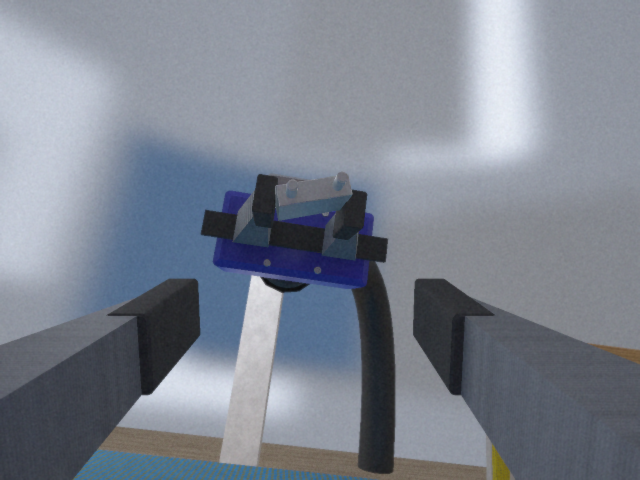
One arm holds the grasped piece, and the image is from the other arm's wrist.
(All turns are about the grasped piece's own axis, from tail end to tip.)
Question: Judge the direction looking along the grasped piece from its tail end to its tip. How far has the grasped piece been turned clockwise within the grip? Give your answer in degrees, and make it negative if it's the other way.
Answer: 19.4
